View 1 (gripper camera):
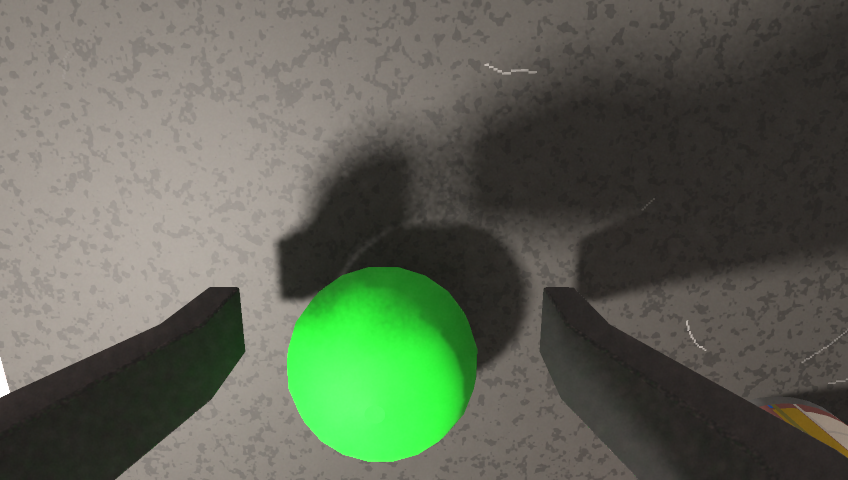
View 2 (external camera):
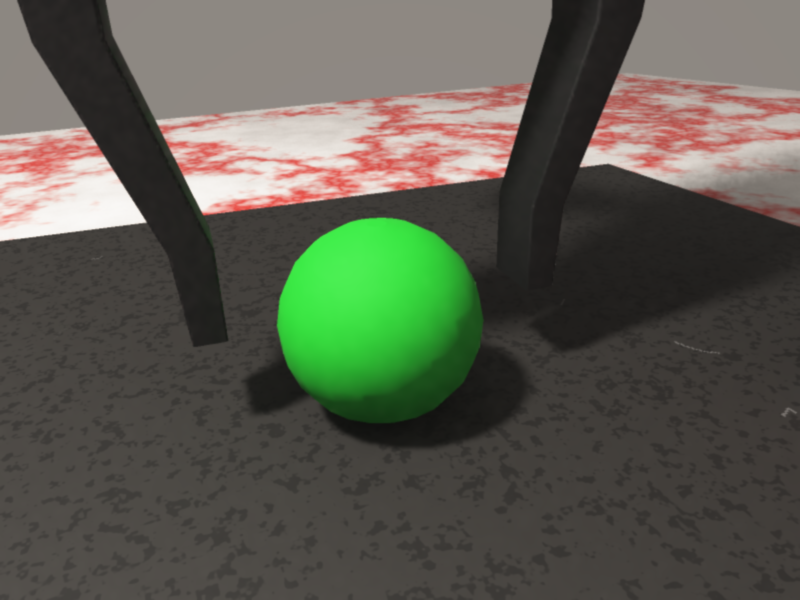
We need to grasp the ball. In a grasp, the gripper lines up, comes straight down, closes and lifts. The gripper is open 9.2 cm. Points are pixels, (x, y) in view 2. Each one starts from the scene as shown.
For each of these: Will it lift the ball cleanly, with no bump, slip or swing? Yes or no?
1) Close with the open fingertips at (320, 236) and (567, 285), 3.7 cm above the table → No
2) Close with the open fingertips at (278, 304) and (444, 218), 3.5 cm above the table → No
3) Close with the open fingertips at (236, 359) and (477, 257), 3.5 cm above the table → Yes
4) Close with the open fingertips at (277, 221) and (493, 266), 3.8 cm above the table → No
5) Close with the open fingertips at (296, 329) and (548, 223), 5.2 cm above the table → No
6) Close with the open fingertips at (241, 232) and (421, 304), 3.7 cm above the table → No
